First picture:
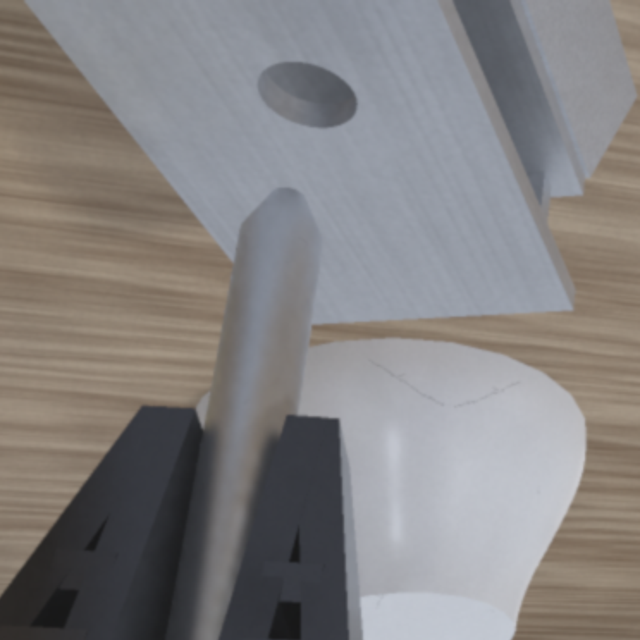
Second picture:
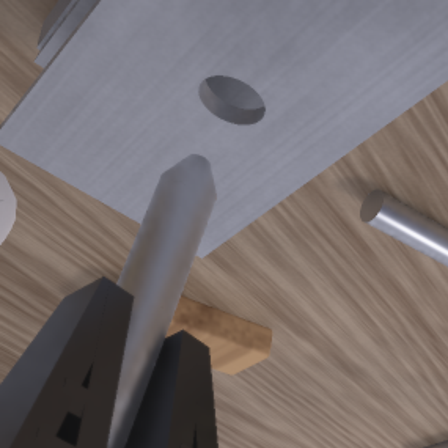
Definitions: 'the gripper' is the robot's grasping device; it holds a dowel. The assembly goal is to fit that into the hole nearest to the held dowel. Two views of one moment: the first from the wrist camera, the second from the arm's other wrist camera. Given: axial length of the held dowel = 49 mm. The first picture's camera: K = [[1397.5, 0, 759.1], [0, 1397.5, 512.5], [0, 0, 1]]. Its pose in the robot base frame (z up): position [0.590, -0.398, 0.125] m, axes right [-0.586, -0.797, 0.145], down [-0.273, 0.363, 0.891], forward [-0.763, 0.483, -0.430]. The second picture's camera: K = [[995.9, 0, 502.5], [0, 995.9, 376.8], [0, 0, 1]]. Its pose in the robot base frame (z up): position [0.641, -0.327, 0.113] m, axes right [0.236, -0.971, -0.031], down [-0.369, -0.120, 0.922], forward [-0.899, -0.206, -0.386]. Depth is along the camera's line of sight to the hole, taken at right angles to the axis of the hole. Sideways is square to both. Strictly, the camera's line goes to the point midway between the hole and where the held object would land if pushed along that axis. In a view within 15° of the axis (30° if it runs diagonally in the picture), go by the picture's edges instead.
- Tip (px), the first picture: (288, 197)
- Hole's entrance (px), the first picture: (307, 95)
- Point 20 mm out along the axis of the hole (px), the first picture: (273, 274)
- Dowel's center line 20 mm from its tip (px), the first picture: (256, 390)
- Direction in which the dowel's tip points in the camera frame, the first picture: [0.00, -0.92, 0.39]
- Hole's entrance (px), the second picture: (232, 101)
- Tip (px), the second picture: (198, 162)
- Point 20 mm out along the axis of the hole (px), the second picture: (187, 218)
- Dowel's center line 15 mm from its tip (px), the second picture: (162, 256)
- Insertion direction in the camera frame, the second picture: [0.15, -0.86, 0.48]
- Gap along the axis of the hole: 10.6 mm
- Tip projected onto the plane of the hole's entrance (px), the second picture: (222, 102)
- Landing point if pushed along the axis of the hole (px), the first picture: (306, 106)

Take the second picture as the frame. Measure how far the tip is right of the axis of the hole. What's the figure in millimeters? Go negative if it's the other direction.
-1.1

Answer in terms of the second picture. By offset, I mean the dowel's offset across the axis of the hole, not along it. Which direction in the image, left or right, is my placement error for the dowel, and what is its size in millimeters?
Left, 1.1 mm

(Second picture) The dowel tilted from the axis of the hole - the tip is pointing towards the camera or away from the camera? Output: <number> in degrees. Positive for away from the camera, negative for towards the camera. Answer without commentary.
-2

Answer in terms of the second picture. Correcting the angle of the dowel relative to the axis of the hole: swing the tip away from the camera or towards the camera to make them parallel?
Away

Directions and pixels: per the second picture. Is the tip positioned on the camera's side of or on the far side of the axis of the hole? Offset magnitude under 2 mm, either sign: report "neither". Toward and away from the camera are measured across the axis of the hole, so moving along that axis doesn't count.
neither

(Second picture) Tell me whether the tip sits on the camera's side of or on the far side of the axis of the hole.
Far side

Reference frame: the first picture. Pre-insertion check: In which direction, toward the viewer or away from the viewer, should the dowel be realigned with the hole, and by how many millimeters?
Toward the viewer, 1.6 mm

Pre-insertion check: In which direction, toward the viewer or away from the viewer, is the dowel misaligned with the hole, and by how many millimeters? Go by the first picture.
Away from the viewer, 1.6 mm

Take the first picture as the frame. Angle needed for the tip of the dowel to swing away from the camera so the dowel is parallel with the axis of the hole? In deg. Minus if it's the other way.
1
